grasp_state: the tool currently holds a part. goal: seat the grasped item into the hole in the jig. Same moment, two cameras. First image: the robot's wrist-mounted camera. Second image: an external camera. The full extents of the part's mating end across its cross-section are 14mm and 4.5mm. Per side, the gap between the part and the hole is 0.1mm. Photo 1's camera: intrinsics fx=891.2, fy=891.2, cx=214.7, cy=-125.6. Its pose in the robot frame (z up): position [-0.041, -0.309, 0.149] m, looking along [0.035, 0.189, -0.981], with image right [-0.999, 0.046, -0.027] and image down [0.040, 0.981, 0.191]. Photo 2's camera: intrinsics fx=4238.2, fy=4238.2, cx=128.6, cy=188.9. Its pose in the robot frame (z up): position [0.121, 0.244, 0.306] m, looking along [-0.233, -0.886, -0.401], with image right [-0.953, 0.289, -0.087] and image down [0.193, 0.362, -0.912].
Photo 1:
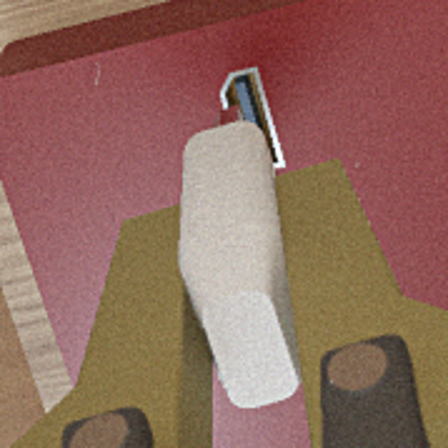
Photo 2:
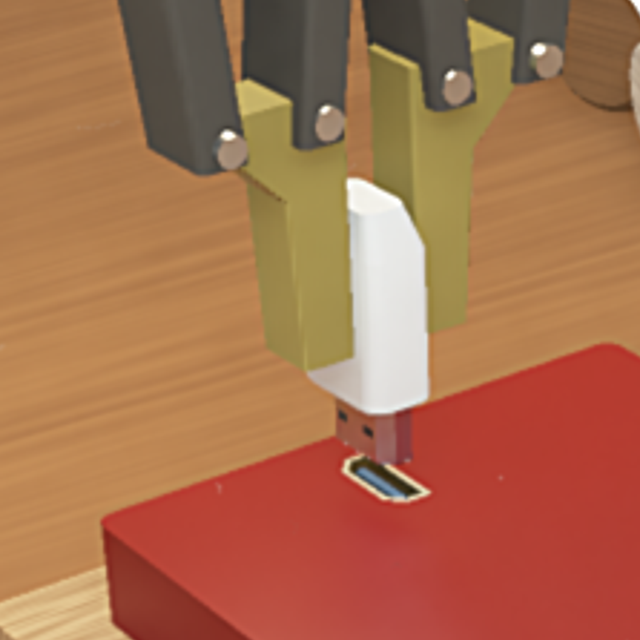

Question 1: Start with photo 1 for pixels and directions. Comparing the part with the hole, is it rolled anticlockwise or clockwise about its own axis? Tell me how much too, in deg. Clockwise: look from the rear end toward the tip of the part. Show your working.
Across its tip, its midline runs from (221, 159) to (253, 150)
Matched to the hole, that would run from (221, 158) to (253, 150)
So it's rolled about 2° anticlockwise
Final answer: 2 deg anticlockwise
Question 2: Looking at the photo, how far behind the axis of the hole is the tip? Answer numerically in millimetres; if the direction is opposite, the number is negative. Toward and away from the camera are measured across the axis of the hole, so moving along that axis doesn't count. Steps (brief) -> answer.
Photo 1: tip at (237, 154), hole at (250, 121)
Photo 2: tip at (370, 447), hole at (381, 479)
Let g be the gap along the axis, d the offset away from photo 1's camera, and s the offset to the right in photo 1
s ≈ -1.8 mm
In photo 1 it looks 4.3 mm out along the axis: 0.45 g + 0.9 d + 0.01 s = 4.3
In photo 2 it looks 4.4 mm out along the axis: 0.88 g - 0.45 d + 0.13 s = 4.4
Solving: g = 6.1 mm, d = 1.7 mm
Final answer: 1.7
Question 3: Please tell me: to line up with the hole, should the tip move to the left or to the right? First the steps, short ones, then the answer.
Tip at (237, 154), hole at (250, 121)
Gap along the axis ≈ 6.1 mm
Pushed straight in, it lands at (237, 133)
Its miss has a component of 12.7 px to the left
Scale that way ≈ 7.07 px/mm
Offset = 12.7 / 7.07 = 1.8 mm
Final answer: Right
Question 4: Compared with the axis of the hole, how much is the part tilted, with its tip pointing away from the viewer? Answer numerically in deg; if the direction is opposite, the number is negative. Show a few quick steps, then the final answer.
If it were straight, the part would be seen about 28° from end-on
It's seen about 28° from end-on
Its rear end leans 28 - 28 = 0°
Final answer: 0
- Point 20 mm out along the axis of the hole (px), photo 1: (251, 199)
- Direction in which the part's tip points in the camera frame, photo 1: [-0.01, -0.18, 0.98]
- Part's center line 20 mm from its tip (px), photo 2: (365, 314)
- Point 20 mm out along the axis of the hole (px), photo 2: (372, 349)
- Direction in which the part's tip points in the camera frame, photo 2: [0.06, 0.92, 0.39]
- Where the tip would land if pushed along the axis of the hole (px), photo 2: (372, 486)
